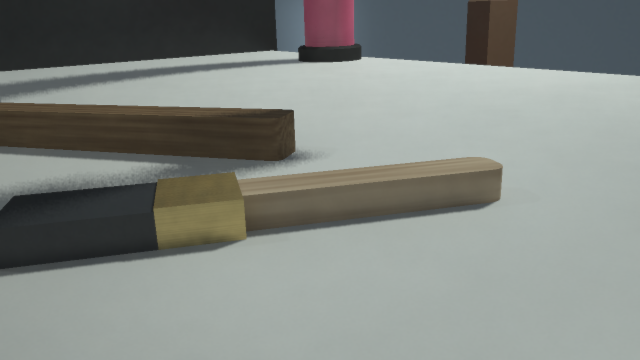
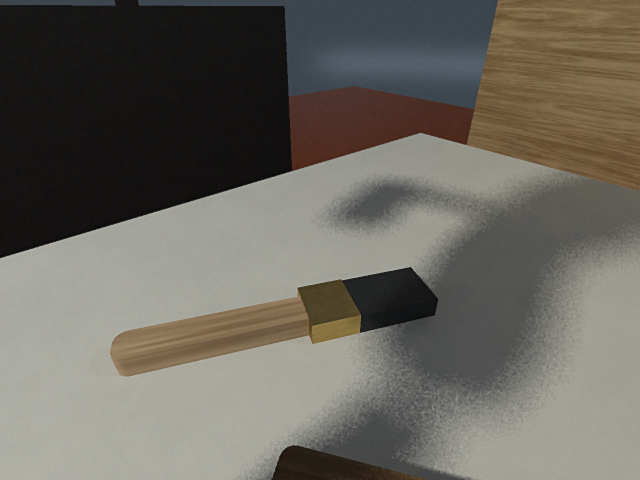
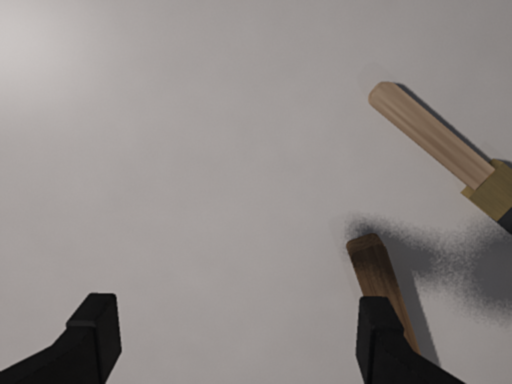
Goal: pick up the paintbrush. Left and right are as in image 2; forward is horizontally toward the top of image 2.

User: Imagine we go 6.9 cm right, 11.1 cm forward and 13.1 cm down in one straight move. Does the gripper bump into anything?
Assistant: No.
